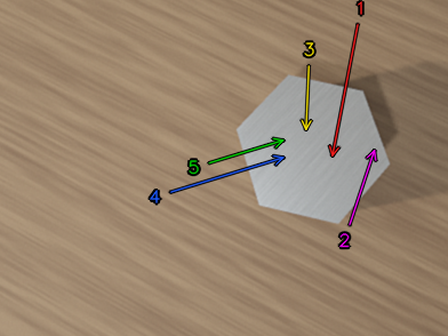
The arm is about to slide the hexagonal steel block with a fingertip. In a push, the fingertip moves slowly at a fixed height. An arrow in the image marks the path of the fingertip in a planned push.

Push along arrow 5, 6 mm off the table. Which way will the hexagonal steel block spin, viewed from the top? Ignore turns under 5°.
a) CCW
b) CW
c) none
b

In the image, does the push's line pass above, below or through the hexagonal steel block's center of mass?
Above it

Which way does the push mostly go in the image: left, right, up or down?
right

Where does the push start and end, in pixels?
From (208, 163) to (283, 140)
